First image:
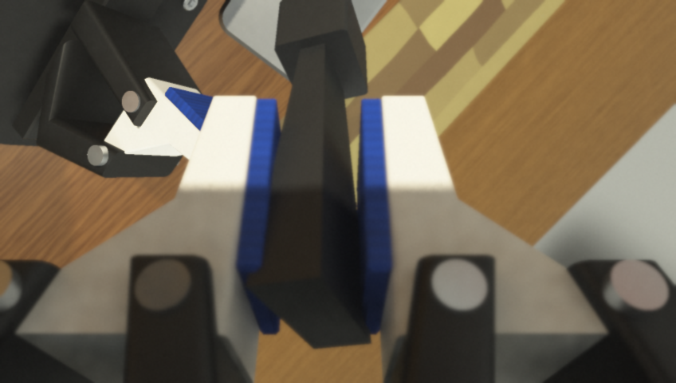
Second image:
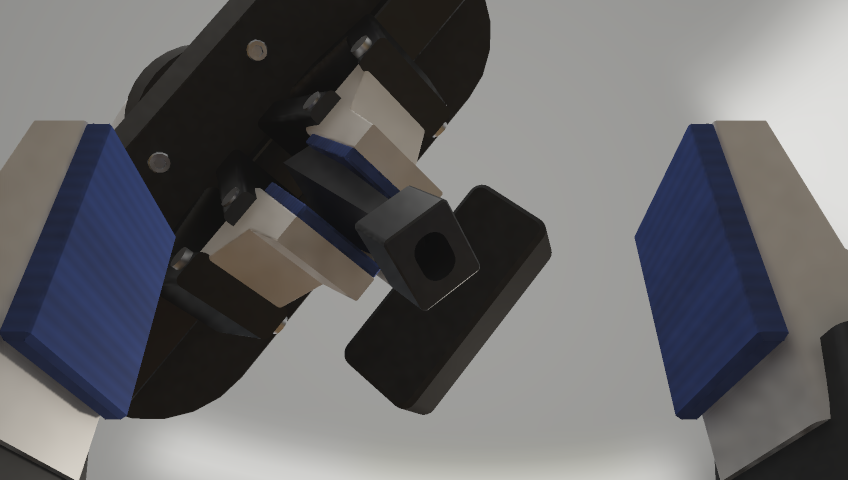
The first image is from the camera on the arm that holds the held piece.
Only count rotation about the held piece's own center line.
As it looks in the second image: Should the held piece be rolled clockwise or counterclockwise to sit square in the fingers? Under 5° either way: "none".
counterclockwise
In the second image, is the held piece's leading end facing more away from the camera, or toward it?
toward
